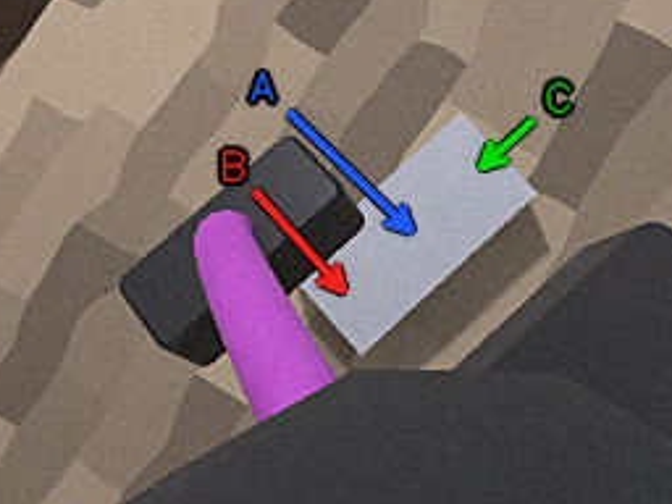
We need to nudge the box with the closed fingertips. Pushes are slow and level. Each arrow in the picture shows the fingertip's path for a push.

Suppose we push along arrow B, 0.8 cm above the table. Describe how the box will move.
It slides, and turns counterclockwise by about 20° (seen from above).
